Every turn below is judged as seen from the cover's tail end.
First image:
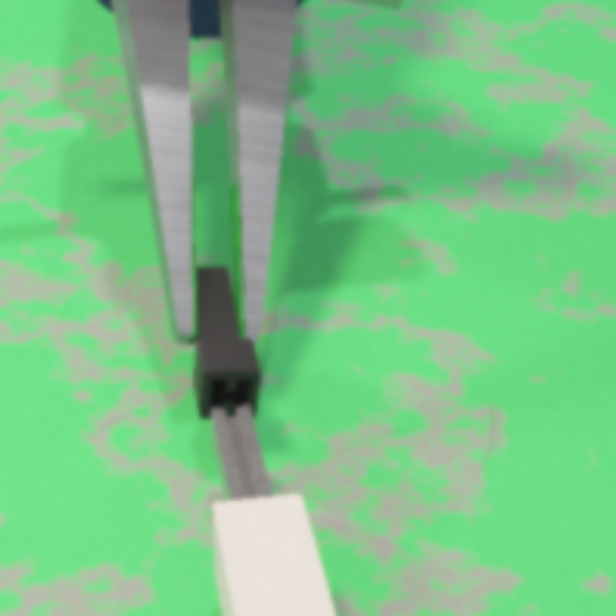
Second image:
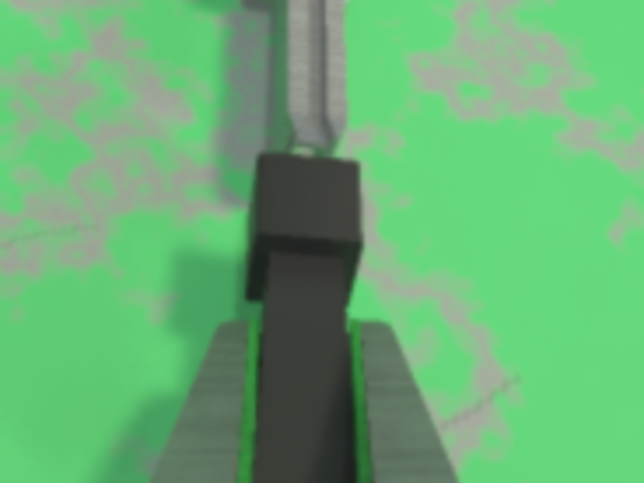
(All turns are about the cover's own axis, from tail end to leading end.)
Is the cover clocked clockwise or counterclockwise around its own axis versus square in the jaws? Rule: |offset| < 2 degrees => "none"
Clockwise
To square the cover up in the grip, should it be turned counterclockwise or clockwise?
Counterclockwise
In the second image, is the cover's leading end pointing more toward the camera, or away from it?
Away
